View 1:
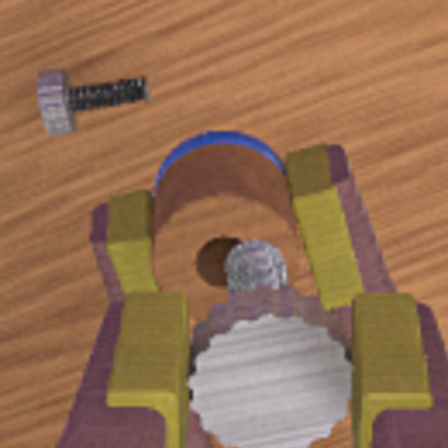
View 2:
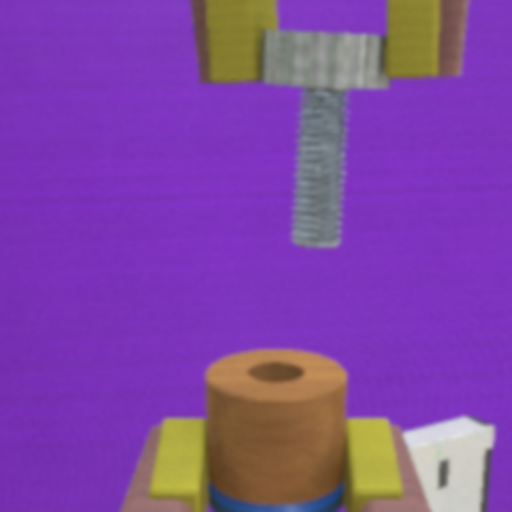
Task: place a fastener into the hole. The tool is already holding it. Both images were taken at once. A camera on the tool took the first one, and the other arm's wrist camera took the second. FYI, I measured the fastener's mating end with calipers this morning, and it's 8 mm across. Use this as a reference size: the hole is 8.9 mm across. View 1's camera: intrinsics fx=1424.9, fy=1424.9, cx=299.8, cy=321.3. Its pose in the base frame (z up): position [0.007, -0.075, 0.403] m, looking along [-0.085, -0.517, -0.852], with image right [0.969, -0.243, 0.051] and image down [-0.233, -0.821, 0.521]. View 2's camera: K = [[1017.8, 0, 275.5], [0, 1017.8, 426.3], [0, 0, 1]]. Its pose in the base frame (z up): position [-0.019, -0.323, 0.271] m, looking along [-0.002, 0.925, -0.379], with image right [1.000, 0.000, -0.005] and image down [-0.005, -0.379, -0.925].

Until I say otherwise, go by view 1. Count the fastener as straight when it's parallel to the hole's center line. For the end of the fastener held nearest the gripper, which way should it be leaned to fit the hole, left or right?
left

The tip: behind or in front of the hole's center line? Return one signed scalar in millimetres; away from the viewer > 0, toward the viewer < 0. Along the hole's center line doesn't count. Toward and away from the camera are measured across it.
-10

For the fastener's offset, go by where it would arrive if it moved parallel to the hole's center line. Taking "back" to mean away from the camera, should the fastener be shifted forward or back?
back

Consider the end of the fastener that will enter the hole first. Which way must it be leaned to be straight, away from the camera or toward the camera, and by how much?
Toward the camera, 3°
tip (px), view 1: [254, 264]
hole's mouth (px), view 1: [225, 262]
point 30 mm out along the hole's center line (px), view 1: [229, 380]
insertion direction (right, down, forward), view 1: [-0.06, -0.54, 0.84]
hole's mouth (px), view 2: [276, 372]
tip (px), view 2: [315, 243]
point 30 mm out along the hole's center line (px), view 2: [276, 176]
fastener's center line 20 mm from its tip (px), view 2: [323, 109]
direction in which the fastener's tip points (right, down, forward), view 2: [-0.04, 0.93, 0.36]
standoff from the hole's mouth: 18 mm
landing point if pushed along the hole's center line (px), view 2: [314, 352]
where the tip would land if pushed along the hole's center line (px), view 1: [250, 200]

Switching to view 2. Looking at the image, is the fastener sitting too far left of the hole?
No

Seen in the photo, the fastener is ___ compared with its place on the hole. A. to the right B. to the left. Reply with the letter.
A
